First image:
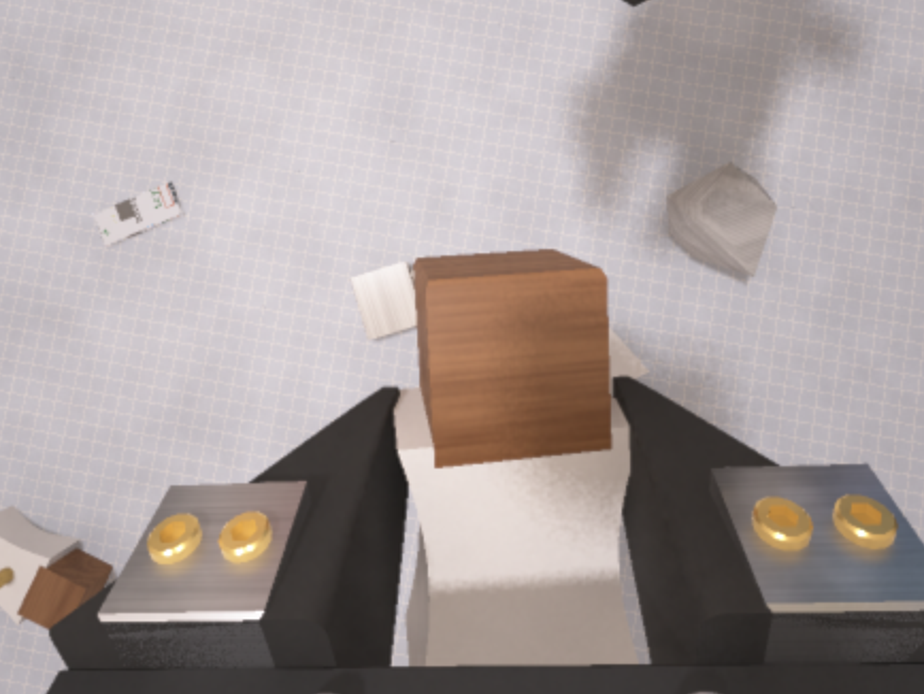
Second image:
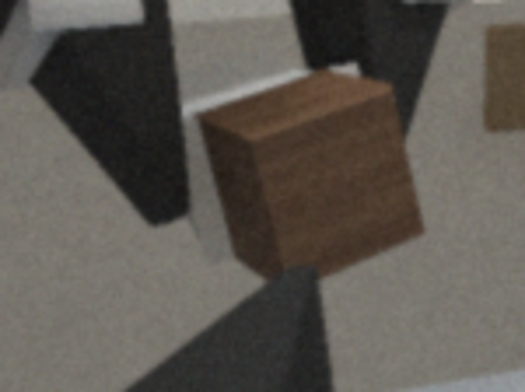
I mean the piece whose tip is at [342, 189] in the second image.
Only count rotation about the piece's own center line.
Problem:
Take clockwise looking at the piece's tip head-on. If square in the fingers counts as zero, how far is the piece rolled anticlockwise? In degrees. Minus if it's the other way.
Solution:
+12
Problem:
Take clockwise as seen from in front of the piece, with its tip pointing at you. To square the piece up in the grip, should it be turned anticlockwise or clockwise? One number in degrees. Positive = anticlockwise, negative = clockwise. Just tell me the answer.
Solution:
-12
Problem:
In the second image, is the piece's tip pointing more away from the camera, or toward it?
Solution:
Toward
